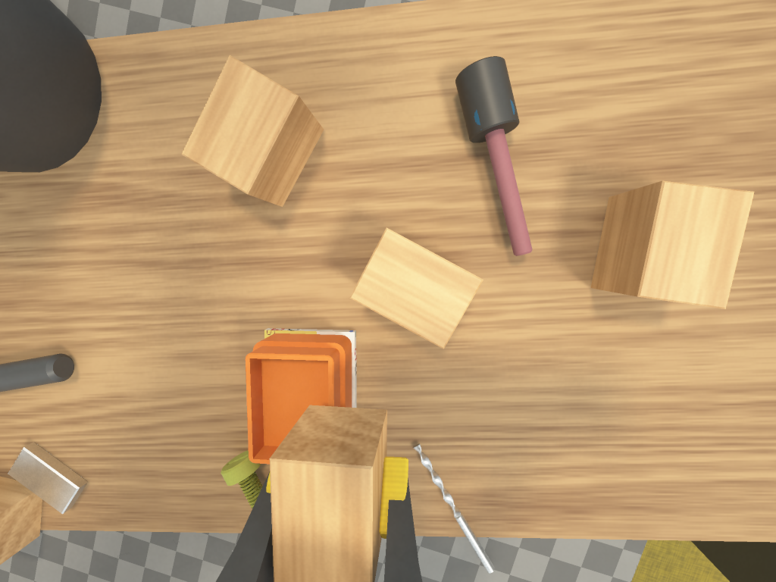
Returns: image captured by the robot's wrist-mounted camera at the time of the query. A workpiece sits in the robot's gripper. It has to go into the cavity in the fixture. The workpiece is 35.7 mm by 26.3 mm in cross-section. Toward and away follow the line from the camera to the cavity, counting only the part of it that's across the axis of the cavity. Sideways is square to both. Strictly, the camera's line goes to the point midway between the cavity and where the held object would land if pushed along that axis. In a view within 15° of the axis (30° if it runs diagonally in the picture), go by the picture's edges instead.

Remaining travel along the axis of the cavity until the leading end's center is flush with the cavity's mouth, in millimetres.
6.8 mm

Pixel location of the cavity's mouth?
(289, 411)

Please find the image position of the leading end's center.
(348, 456)

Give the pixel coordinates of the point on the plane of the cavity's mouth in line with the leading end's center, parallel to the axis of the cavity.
(352, 446)

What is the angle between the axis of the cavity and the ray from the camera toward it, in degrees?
31°

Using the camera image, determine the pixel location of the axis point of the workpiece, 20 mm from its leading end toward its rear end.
(333, 497)

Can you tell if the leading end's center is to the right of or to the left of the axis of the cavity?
Right

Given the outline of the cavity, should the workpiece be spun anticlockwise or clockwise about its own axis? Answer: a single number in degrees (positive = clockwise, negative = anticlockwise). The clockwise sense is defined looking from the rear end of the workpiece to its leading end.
0

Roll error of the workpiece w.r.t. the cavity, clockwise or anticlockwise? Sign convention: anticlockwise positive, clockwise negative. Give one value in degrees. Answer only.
0

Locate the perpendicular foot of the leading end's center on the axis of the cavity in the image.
(282, 419)

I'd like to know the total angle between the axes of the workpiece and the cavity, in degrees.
2°
